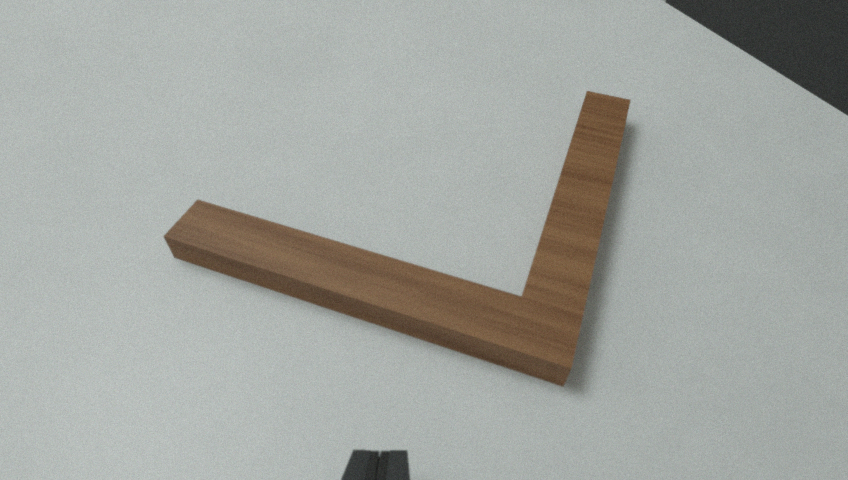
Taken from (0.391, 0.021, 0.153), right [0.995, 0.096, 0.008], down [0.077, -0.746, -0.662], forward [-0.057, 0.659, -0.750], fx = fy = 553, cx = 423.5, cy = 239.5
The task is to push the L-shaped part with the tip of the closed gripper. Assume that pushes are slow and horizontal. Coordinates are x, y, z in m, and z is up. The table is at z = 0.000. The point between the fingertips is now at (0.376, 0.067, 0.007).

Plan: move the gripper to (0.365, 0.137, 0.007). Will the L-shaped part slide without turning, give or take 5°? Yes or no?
No

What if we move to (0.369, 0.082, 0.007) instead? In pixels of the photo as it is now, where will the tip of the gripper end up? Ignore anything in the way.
(360, 421)

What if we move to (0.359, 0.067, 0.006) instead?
(314, 473)
